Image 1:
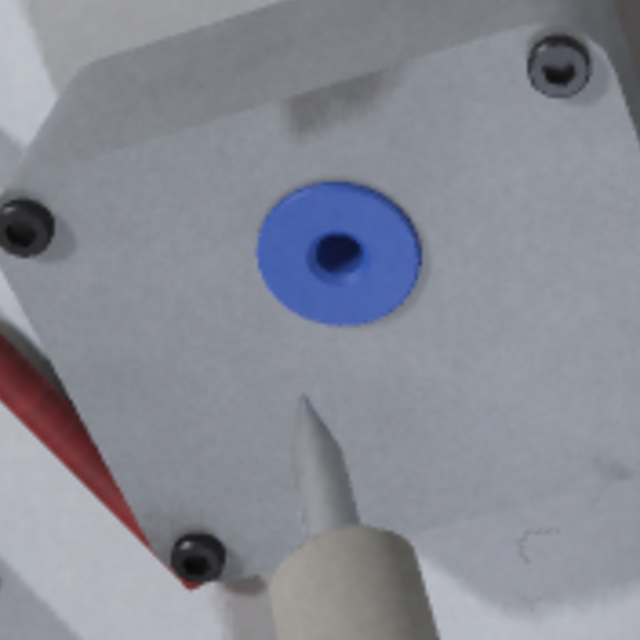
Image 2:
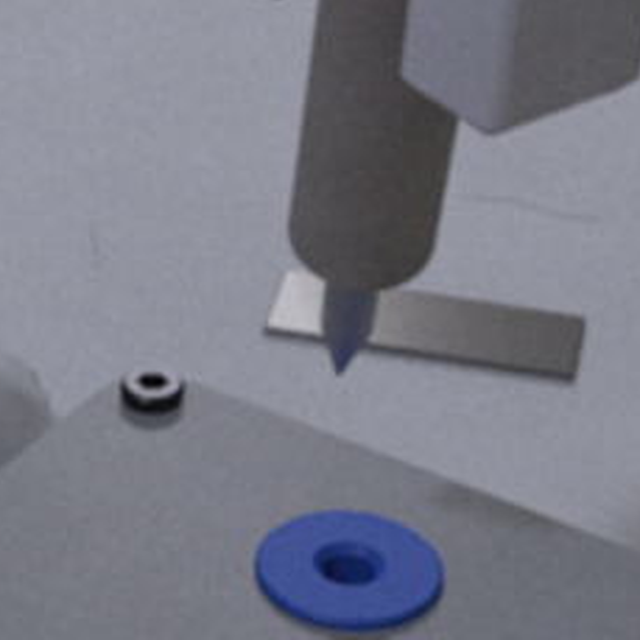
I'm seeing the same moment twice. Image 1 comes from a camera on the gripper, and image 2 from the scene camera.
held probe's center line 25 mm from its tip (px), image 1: (351, 609)
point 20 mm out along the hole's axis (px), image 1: (318, 363)
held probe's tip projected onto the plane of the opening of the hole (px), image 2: (322, 564)
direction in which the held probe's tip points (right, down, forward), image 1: [-0.27, -0.57, 0.78]
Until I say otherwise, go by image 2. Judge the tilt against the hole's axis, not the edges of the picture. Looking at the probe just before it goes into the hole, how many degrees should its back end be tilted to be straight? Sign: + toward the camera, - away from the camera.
-21°
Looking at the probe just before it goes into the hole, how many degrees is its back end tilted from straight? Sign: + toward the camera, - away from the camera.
+21°
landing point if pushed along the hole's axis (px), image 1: (327, 276)
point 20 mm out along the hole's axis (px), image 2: (364, 394)
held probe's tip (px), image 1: (302, 397)
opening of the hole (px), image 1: (338, 259)
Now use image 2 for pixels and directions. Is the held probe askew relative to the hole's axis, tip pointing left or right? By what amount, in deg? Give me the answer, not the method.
left, 3°
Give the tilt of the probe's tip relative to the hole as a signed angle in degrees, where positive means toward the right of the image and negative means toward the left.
-3°
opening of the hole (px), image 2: (349, 563)
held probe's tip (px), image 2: (338, 372)
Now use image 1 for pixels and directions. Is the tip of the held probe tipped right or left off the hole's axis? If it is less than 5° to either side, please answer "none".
left
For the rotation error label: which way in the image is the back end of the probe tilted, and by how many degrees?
Right, 19°
